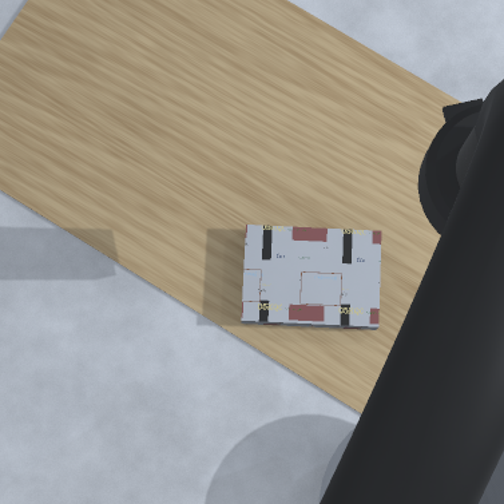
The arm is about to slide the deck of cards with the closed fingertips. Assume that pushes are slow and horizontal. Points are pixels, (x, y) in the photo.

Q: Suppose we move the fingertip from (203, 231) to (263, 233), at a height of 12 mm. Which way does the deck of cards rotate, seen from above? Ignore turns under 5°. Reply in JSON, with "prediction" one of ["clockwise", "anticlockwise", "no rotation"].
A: {"prediction": "clockwise"}
